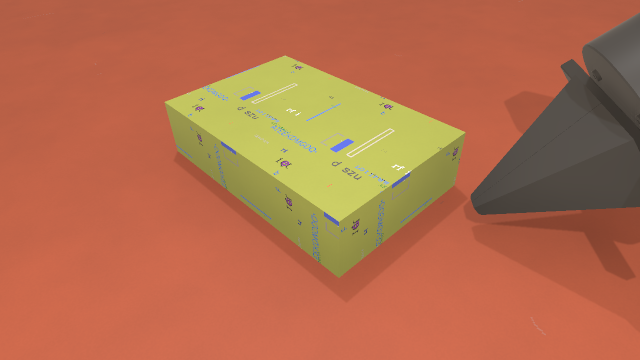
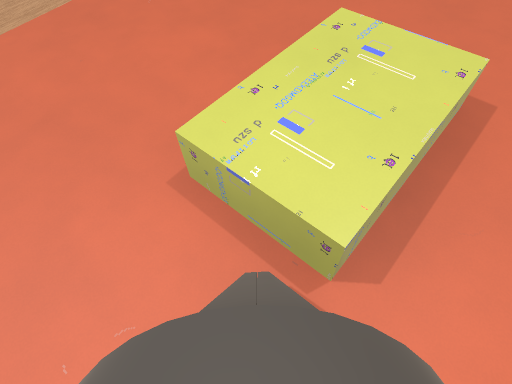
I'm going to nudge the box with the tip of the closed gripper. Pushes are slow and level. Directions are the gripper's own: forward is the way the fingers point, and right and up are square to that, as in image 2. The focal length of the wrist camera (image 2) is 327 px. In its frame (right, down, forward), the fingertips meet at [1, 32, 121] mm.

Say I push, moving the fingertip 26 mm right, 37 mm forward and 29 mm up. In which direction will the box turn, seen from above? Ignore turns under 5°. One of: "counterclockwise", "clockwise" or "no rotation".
no rotation

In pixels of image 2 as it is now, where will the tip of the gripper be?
[310, 173]

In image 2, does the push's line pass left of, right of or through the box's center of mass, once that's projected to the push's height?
Through it
